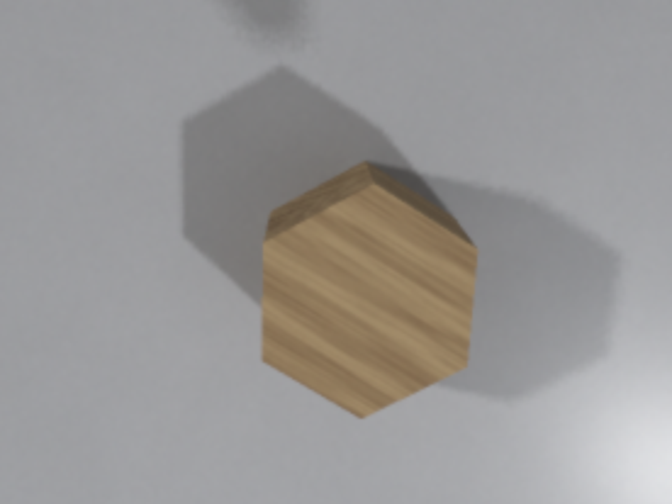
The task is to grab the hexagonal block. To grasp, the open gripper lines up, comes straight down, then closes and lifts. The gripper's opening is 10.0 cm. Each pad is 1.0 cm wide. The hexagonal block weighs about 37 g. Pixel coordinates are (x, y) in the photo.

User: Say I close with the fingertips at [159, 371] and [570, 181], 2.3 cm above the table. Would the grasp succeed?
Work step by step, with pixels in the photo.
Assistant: Way in: clear.
The fingers overlap it by 1.4 cm from their tips.
Width at the pads: 5.0 cm
Once gripped, the pads press on it head-on.
Weight: about 37 g
Center of mass: [363, 285], 0.3 cm horizontally from the middle of where it's gripped
The pads can hold that.
Answer: Yes.
